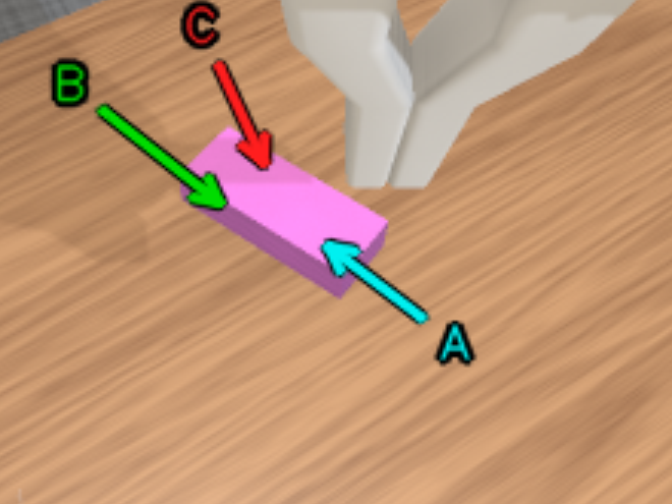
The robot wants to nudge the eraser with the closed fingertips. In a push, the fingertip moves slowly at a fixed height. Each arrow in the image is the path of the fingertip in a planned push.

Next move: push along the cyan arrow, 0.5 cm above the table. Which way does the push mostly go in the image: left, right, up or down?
left

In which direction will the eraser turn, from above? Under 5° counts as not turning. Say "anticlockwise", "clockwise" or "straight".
straight
